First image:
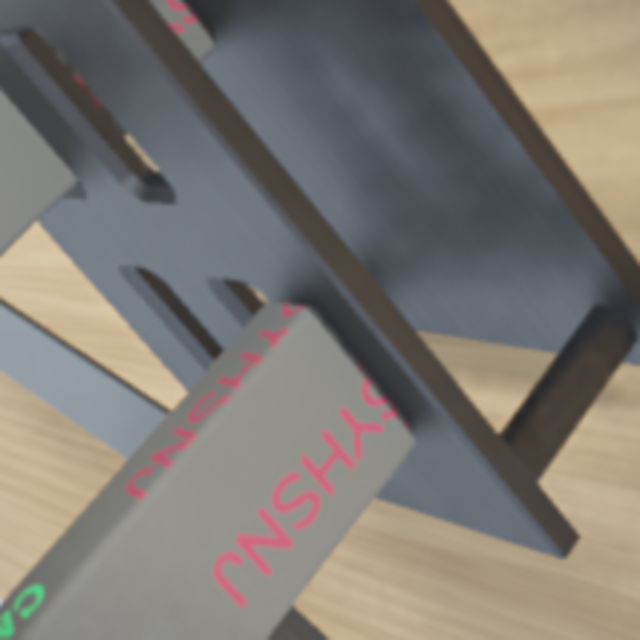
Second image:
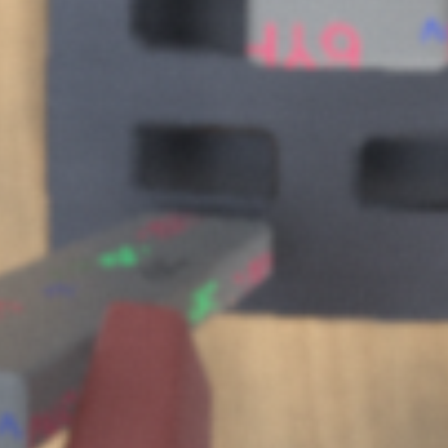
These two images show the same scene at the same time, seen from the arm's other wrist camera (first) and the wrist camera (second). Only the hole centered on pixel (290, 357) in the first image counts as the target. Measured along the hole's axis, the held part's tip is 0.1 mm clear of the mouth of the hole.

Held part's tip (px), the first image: (347,366)
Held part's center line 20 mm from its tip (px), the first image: (176,572)
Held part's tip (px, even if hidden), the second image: (208,242)
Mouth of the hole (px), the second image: (203,164)
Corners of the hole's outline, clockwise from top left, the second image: (136,128), (270,135), (271,199), (137,190)
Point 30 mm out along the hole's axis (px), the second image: (127,192)
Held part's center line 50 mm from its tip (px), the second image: (66,324)
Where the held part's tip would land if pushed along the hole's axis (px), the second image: (208,242)
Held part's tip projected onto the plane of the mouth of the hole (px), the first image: (348,365)
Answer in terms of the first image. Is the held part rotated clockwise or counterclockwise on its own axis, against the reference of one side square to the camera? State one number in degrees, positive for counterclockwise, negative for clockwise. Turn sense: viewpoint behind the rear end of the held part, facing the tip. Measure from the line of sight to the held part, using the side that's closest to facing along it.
-29.7
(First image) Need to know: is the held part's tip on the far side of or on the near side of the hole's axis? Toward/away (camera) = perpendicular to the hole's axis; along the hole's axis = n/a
Near side
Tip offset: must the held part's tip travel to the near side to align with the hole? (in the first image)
No
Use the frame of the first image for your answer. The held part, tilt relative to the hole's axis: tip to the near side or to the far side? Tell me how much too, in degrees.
0.0°
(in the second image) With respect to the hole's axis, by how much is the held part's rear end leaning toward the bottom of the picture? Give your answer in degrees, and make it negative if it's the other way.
0.0
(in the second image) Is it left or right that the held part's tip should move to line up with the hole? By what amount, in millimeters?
Left, 0.8 mm
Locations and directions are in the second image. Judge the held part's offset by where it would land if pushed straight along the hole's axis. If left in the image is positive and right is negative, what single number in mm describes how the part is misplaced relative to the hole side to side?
-0.8 mm
